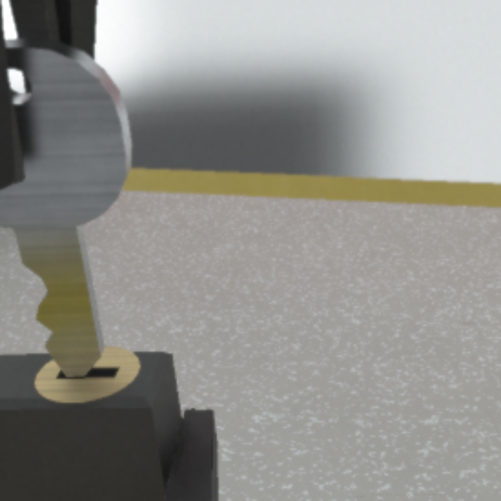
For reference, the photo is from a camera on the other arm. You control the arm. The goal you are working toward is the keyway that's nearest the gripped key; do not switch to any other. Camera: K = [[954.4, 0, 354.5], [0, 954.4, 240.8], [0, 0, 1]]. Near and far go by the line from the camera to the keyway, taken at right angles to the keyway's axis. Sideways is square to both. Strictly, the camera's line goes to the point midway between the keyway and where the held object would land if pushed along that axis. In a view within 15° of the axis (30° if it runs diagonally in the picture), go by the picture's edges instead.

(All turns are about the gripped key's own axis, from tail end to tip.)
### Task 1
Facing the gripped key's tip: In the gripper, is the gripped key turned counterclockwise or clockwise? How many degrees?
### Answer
Clockwise, 28.3 deg

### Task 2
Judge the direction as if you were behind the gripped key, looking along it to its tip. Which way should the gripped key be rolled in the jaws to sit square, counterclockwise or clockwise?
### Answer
Clockwise
